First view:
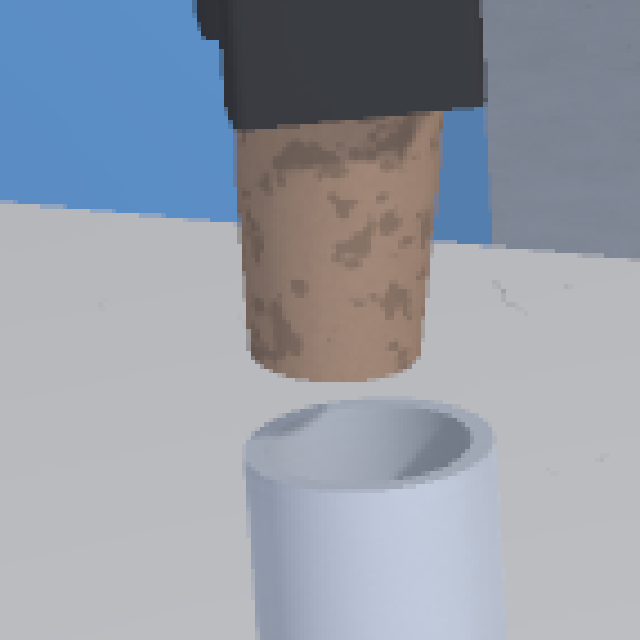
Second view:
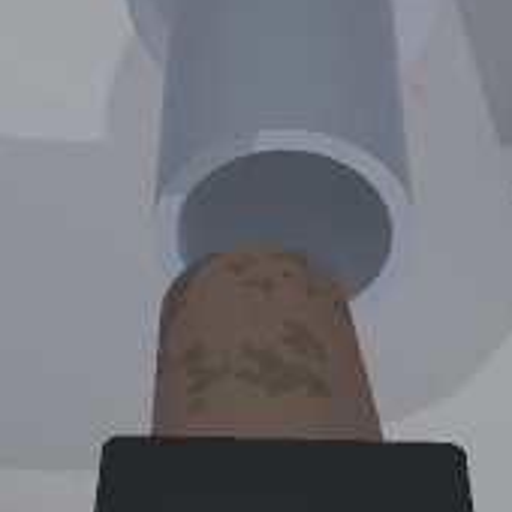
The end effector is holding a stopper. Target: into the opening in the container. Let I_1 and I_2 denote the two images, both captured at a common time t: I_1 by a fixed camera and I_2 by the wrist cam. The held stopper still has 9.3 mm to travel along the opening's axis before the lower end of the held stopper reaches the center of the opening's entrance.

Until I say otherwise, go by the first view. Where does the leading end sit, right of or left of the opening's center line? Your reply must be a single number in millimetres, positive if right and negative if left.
-2.5

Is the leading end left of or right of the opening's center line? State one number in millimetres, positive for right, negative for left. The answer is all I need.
-2.5

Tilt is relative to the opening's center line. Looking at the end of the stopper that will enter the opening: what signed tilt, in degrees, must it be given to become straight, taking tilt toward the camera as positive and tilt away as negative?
2°

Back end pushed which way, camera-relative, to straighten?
Away from the camera.

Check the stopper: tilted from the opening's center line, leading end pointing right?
No

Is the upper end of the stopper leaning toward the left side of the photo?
No
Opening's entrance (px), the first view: (368, 443)
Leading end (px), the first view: (334, 349)
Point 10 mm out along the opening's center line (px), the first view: (361, 339)
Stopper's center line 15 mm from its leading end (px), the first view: (336, 193)
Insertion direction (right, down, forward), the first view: [0.07, 0.97, 0.24]
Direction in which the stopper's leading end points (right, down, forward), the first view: [-0.01, 0.96, 0.27]
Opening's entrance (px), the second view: (284, 239)
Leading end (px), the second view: (254, 314)
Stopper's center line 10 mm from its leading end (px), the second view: (263, 409)
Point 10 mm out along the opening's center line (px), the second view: (285, 322)
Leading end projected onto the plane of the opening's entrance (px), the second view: (255, 238)
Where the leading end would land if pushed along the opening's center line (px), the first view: (341, 446)
